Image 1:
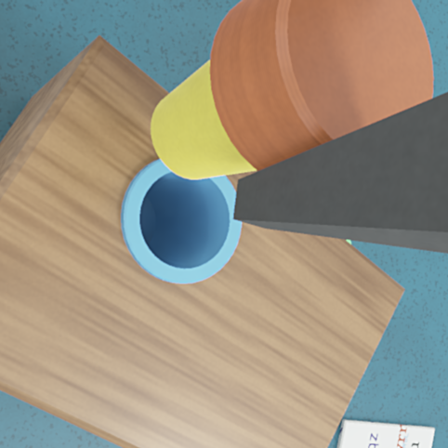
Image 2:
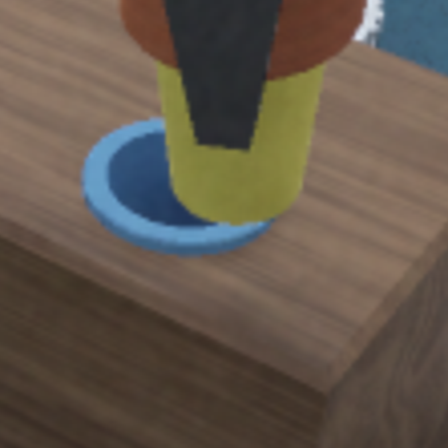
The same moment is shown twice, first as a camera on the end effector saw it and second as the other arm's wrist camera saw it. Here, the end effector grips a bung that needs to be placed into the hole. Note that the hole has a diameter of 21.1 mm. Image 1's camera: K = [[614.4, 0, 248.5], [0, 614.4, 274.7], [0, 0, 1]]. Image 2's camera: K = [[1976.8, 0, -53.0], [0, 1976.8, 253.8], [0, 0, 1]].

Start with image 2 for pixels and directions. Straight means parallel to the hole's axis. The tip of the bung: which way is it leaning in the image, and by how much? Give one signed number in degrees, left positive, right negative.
-5°
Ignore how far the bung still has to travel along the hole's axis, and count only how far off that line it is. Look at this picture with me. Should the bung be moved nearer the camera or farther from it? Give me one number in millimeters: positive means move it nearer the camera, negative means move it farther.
-14.8 mm
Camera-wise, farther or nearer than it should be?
Nearer
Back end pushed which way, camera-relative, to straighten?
Away from the camera.
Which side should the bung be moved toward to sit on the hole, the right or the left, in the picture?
left
